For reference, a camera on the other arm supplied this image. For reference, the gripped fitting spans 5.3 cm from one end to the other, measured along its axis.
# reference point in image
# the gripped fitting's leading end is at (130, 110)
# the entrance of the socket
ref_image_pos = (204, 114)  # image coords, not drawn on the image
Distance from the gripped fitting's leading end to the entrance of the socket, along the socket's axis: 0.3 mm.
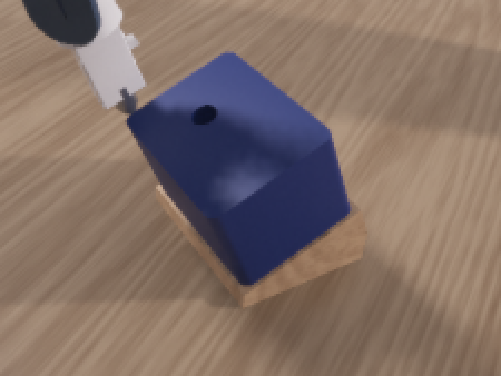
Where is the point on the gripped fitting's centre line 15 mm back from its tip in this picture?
(109, 67)

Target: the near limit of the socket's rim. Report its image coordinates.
(208, 123)

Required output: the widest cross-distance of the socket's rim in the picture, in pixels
28

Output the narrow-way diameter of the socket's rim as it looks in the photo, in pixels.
18

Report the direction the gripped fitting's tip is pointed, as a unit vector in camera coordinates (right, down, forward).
[0.30, 0.70, 0.65]

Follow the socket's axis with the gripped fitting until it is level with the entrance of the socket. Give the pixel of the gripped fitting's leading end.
(130, 111)

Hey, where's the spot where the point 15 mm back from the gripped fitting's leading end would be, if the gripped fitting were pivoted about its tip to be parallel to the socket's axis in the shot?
(108, 70)

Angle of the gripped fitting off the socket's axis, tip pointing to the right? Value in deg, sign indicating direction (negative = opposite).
-2

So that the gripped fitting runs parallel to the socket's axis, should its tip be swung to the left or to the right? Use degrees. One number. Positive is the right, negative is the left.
2

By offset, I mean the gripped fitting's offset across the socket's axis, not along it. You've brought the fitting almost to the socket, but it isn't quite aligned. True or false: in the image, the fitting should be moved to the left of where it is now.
False

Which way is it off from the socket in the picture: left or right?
Left

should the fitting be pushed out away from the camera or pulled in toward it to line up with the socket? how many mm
pulled in toward the camera, 14.4 mm
